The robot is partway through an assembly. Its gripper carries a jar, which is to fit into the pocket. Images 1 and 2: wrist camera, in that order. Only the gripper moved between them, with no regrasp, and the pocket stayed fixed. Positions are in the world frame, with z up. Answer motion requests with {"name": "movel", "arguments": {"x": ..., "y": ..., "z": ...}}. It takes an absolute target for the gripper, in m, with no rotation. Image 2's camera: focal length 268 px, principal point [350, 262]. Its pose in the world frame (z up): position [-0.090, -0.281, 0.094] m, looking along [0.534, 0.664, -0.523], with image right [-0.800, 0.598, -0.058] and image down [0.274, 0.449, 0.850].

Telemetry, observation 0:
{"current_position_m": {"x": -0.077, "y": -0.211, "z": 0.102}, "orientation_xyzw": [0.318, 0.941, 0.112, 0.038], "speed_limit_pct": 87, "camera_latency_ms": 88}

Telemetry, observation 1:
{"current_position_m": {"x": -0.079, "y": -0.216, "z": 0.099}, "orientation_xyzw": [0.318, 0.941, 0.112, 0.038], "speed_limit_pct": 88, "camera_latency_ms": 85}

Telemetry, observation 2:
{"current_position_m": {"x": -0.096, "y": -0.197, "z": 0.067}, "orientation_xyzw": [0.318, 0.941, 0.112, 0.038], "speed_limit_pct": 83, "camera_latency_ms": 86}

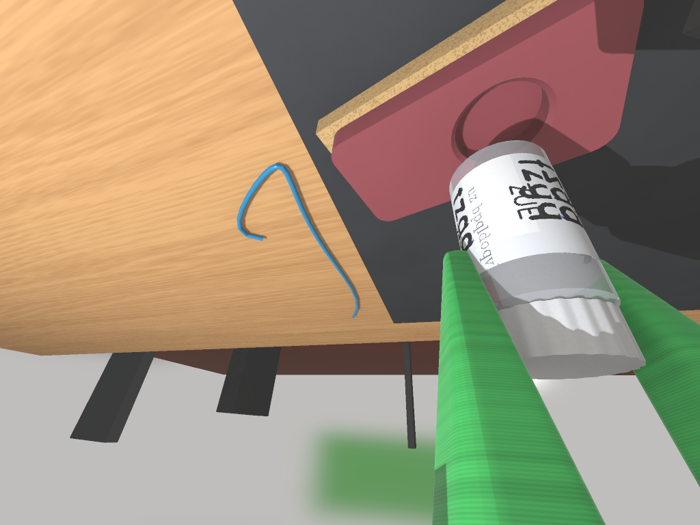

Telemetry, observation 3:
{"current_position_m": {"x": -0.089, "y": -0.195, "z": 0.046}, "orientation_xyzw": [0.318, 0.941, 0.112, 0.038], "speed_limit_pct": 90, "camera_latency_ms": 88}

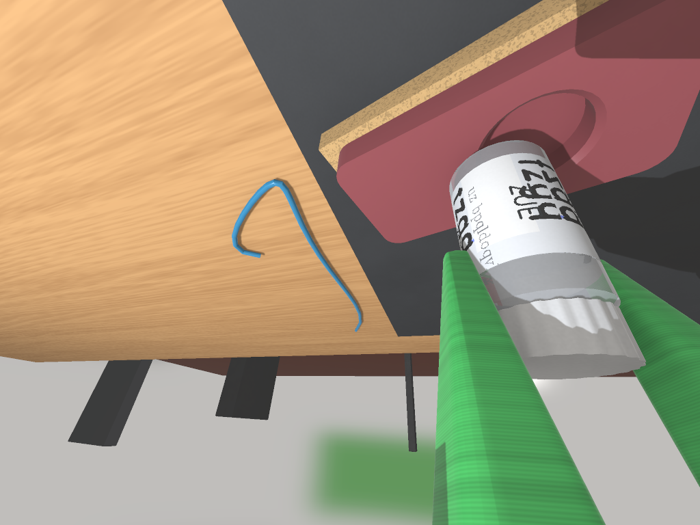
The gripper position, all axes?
{"x": -0.089, "y": -0.195, "z": 0.046}

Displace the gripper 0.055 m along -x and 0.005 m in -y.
{"name": "movel", "arguments": {"x": -0.144, "y": -0.200, "z": 0.046}}

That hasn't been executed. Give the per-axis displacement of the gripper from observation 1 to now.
{"x": -0.010, "y": 0.021, "z": -0.053}
